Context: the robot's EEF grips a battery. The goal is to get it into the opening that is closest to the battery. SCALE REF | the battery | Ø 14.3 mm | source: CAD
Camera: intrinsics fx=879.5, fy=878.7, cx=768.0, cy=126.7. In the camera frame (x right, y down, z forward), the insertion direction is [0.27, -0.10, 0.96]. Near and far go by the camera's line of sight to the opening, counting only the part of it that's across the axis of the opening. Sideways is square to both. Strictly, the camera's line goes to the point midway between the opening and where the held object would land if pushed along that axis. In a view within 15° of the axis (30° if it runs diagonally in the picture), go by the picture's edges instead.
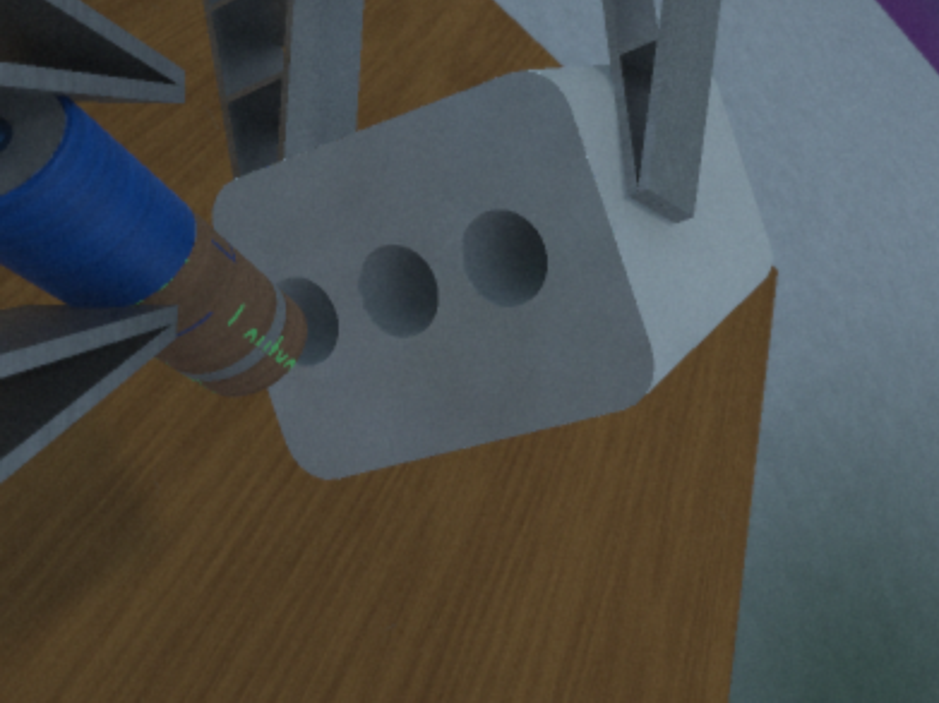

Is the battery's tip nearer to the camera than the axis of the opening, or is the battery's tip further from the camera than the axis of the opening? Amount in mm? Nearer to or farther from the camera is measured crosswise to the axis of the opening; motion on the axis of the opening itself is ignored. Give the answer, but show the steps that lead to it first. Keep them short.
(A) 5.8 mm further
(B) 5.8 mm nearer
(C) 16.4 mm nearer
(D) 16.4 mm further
Tip at (252, 344), opening at (397, 291)
Gap along the axis ≈ 21.9 mm
Pushed straight in, it lands at (367, 298)
Its miss has a component of 30.0 px further from the camera
Scale that way ≈ 5.21 px/mm
Offset = 30.0 / 5.21 = 5.8 mm
So: A
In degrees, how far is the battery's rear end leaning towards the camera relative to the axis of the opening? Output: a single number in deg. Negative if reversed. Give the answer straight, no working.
32
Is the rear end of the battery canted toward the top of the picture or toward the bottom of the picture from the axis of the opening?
up
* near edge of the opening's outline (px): (434, 276)
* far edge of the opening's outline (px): (361, 306)
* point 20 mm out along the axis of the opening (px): (297, 333)
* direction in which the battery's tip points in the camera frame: [-0.02, 0.56, 0.83]
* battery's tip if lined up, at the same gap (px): (286, 337)
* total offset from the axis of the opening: 5.8 mm
